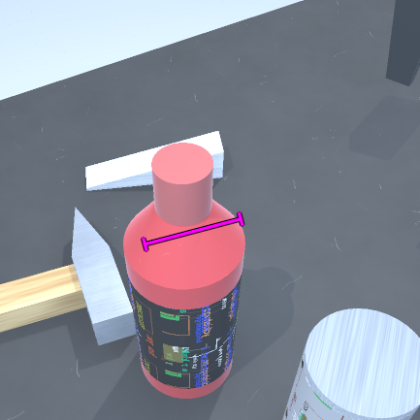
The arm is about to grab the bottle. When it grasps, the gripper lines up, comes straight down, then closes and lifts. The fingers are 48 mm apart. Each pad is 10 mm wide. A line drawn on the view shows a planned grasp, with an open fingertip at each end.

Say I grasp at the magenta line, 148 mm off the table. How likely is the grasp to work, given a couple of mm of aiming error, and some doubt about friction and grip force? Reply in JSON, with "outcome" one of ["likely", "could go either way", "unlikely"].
{"outcome": "unlikely"}
